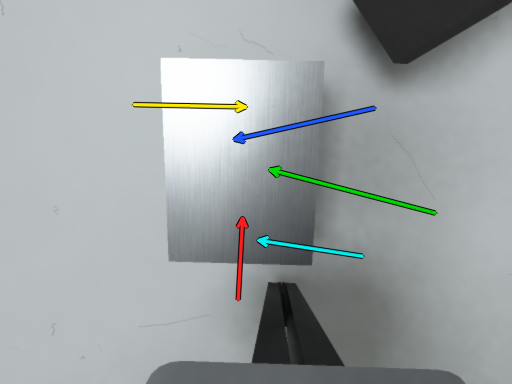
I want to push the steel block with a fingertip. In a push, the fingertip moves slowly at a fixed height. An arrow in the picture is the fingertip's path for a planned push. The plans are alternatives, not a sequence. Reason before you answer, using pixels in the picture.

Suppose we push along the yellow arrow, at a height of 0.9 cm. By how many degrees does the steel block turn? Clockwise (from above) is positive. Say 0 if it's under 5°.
Center of mass: (244, 161)
Path: (134, 104) to (245, 106)
Looking along the push, its line passes 2.1 cm left of the center of mass.
Pushing on the left turns it clockwise.
Answer: 28

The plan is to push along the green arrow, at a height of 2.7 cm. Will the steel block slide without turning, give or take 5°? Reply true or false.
Center of mass: (244, 161)
Path: (434, 213) to (270, 169)
Looking along the push, its line passes 0.1 cm right of the center of mass.
That leaves almost no lever to turn it.
Answer: true
